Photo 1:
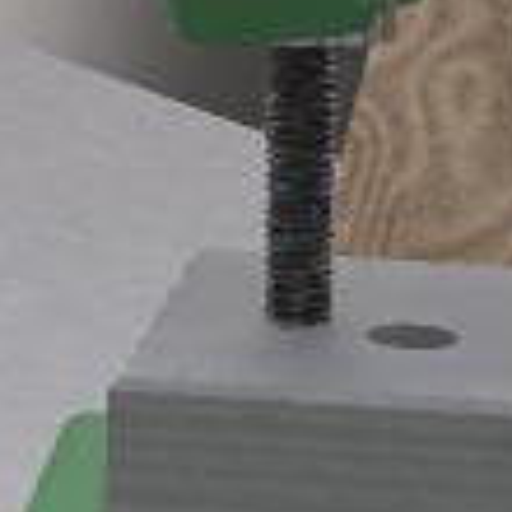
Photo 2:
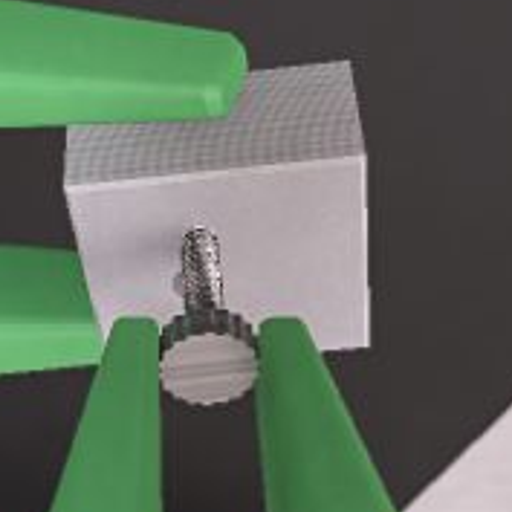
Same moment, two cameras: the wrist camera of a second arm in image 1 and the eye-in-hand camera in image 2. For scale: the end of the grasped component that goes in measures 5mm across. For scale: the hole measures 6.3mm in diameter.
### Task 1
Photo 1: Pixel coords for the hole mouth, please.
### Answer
(412, 336)

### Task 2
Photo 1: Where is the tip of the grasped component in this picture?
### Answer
(298, 321)

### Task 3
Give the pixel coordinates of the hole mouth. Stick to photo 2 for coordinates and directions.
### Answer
(195, 284)

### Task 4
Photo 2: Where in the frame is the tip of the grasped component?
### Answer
(198, 240)

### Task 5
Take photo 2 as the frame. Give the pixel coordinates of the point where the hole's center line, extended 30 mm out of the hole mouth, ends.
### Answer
(202, 461)

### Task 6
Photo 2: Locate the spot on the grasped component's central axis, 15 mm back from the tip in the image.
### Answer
(205, 321)

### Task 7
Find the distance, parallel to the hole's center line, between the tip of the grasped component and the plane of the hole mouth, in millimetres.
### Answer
0.2 mm

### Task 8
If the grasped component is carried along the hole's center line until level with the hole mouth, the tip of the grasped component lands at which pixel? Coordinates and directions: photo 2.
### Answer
(198, 239)

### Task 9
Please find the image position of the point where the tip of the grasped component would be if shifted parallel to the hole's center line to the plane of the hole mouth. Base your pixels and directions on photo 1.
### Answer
(298, 324)

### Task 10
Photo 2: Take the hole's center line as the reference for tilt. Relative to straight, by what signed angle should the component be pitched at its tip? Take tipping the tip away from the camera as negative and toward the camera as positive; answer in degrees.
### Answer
+2°

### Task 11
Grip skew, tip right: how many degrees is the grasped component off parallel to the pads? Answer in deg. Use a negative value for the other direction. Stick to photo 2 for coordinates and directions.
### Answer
-1

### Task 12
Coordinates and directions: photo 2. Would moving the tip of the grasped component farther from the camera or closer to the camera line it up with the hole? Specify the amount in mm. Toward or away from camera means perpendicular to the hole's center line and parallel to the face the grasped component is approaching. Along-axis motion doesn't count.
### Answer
7.9 mm farther

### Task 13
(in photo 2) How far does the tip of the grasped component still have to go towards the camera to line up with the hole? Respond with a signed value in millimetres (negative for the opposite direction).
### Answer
-7.9

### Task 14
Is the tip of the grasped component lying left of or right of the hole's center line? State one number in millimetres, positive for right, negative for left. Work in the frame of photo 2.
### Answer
+0.6
